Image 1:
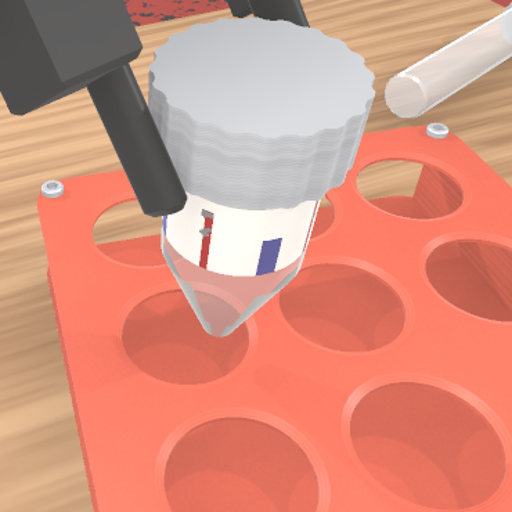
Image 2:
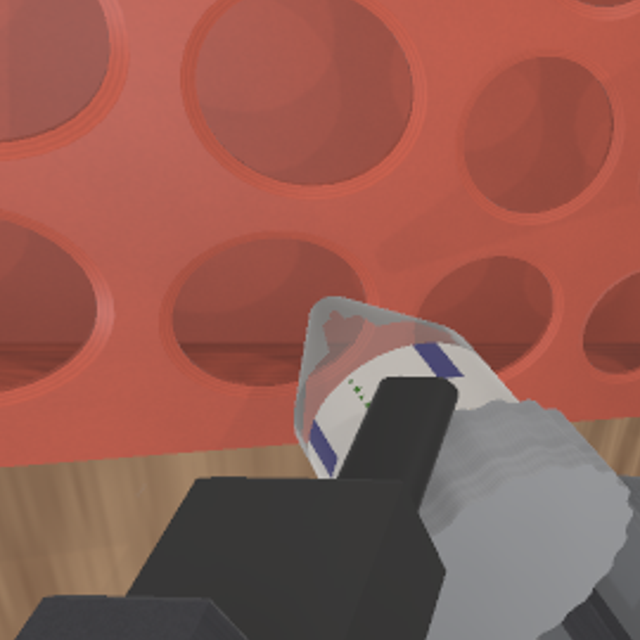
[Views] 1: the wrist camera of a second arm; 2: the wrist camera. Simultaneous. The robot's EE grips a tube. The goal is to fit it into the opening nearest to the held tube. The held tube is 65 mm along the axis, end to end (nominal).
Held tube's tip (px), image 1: [218, 324]
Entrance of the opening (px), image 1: [185, 330]
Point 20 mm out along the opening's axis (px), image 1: [188, 270]
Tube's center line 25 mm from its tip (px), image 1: [231, 247]
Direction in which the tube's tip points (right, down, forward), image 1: [-0.01, 0.68, 0.74]
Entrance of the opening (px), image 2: [277, 319]
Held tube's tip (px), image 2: [331, 313]
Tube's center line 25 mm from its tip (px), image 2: [390, 397]
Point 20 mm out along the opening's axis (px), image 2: [309, 386]
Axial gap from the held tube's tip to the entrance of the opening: 7.1 mm
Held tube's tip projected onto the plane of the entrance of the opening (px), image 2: [319, 292]
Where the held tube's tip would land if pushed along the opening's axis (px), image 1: [216, 344]

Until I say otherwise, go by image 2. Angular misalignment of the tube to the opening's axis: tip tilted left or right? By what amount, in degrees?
Left, 4°

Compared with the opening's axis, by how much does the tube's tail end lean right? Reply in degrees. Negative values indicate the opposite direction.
+4

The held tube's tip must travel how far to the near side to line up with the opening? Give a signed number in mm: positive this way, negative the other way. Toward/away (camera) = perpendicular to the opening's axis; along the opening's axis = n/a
-2.2

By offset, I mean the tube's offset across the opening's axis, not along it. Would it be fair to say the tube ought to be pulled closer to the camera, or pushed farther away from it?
pushed

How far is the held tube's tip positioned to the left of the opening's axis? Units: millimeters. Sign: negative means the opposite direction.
-8.1

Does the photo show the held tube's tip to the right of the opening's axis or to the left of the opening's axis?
Right

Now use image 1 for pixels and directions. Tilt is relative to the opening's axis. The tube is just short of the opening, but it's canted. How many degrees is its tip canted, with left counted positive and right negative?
+2°

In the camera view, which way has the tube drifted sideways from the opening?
To the right

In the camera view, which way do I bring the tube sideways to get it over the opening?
To the left
